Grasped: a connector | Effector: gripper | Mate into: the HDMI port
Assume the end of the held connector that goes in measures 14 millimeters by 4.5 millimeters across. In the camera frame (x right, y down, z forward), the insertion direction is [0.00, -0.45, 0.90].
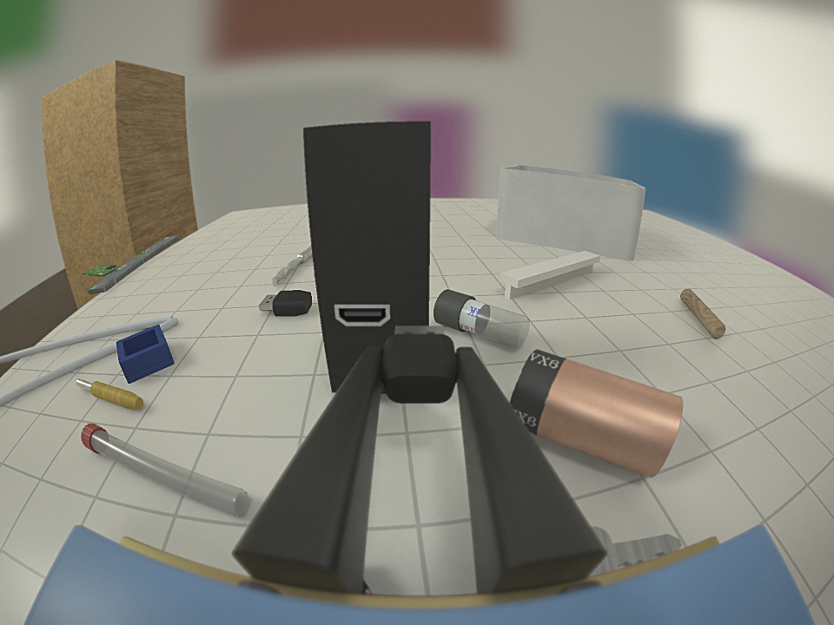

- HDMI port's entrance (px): (362, 315)
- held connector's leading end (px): (419, 332)
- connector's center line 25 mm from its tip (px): (419, 384)
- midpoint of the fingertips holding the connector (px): (419, 358)
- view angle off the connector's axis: 30 degrees
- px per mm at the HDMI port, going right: 3.3
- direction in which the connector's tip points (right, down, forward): [0.00, -0.45, 0.90]
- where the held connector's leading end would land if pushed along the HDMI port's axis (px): (419, 326)

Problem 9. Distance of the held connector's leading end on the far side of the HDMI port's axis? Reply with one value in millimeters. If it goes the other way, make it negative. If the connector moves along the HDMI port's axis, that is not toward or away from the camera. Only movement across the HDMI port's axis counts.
1

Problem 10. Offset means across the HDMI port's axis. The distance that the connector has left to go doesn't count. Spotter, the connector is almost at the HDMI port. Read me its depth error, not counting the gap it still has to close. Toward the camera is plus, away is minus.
-1 mm
